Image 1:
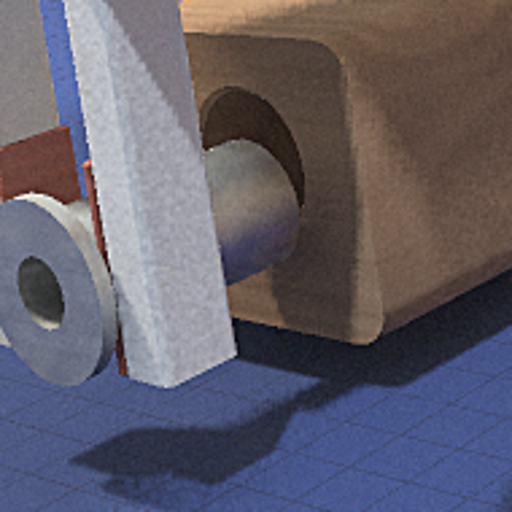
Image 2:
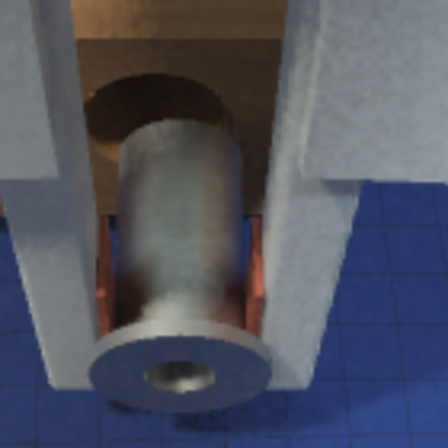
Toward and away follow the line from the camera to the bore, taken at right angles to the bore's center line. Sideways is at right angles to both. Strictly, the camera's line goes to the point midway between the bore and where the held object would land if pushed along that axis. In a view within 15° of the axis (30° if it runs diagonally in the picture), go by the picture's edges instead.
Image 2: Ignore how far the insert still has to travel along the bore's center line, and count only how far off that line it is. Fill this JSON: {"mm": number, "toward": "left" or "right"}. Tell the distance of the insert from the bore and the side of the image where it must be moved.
{"mm": 3, "toward": "left"}
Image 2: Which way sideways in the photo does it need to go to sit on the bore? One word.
left
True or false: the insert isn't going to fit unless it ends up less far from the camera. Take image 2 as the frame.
True
